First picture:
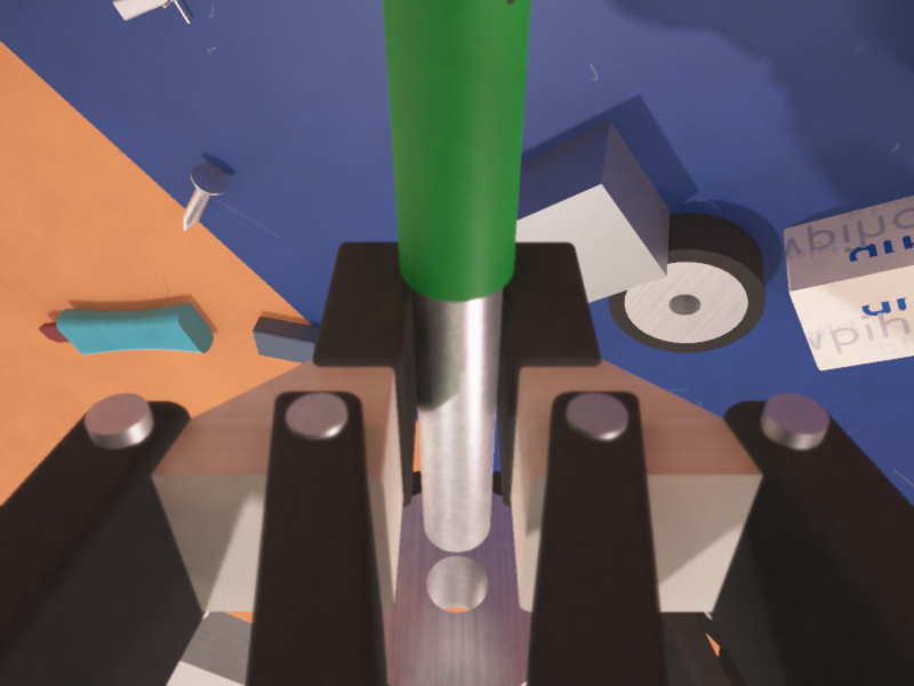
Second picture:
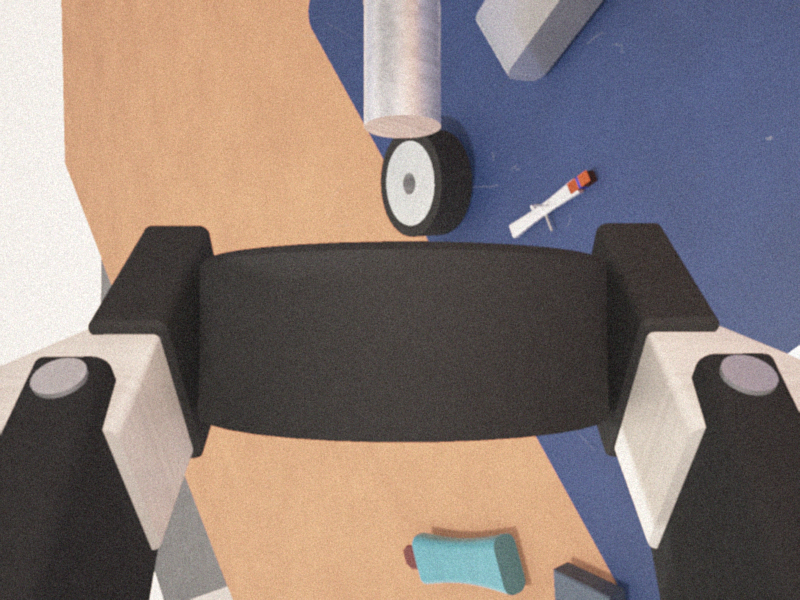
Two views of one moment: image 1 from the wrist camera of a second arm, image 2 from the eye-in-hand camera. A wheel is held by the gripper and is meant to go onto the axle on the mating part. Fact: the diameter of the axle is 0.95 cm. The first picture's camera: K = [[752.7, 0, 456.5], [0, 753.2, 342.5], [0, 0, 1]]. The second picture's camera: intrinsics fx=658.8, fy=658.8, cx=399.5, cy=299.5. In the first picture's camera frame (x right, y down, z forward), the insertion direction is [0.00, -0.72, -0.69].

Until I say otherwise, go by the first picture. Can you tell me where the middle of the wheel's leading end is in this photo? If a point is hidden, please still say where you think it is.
(457, 583)
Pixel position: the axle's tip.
(457, 522)
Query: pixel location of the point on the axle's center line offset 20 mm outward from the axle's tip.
(457, 591)
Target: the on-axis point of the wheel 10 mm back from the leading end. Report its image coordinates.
(457, 613)
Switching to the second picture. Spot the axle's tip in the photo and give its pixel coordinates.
(402, 127)
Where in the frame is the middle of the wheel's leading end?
(403, 265)
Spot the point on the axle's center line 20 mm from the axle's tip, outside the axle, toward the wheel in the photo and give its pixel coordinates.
(403, 289)
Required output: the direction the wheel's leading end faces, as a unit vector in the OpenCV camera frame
[0.00, -1.00, 0.04]
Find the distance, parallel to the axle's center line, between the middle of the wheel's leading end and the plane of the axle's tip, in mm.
17 mm
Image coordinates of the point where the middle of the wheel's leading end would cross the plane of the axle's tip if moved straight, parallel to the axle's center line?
(402, 126)
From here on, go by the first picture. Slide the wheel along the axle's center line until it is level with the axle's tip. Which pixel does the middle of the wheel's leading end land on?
(457, 523)
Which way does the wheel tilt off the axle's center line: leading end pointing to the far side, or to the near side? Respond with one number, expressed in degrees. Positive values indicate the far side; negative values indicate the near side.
0
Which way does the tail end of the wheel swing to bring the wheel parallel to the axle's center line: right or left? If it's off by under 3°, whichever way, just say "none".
none
